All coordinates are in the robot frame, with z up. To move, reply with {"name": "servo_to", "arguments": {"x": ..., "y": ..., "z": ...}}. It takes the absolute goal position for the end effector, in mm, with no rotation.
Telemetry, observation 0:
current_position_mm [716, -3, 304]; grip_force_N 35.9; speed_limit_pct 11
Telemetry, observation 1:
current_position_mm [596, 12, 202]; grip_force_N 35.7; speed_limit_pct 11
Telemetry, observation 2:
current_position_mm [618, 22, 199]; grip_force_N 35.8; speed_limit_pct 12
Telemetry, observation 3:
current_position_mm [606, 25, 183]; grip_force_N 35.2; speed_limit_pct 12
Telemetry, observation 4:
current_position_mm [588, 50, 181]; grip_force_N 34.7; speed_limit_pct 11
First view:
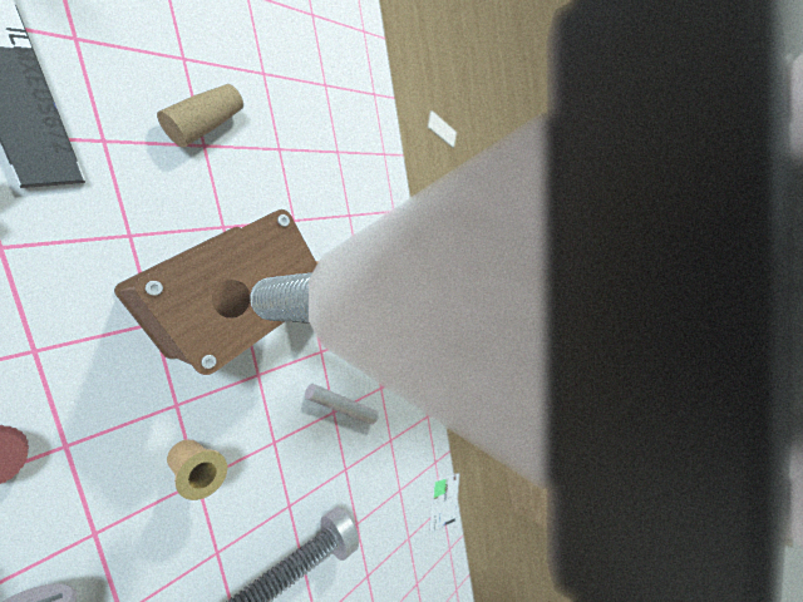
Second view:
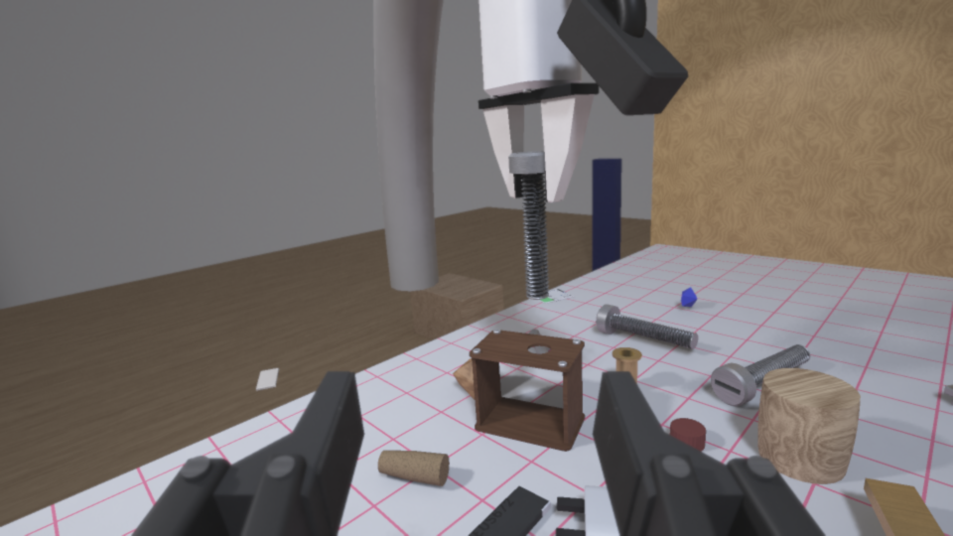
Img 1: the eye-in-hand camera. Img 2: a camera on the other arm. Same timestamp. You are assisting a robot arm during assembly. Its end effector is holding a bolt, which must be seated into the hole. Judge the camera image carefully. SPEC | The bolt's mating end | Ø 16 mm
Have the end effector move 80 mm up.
{"name": "servo_to", "arguments": {"x": 588, "y": 50, "z": 261}}
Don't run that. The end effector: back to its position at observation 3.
{"name": "servo_to", "arguments": {"x": 606, "y": 25, "z": 183}}
